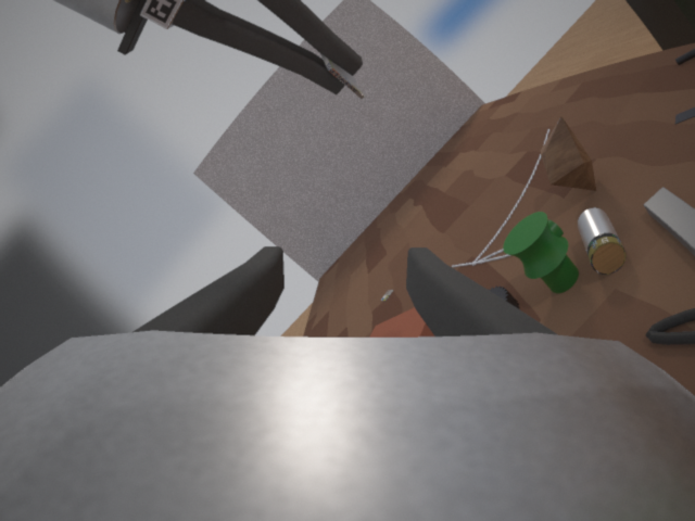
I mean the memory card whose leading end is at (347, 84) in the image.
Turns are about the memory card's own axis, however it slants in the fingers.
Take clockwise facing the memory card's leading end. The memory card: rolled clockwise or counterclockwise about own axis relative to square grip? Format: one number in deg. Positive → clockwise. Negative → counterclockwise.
9
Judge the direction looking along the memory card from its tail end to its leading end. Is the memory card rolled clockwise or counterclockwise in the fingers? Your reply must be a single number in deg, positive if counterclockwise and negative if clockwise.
9
